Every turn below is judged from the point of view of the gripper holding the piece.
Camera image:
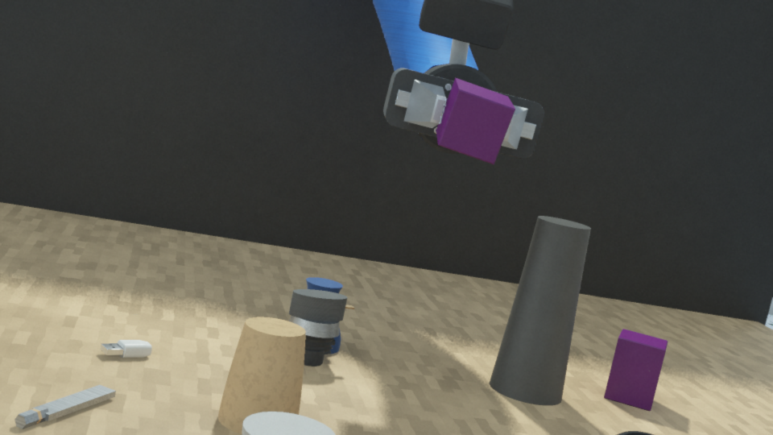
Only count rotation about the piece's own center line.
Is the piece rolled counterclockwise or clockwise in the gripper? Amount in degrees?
5° counterclockwise
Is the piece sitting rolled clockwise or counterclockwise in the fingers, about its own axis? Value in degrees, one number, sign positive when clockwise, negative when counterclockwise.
-5
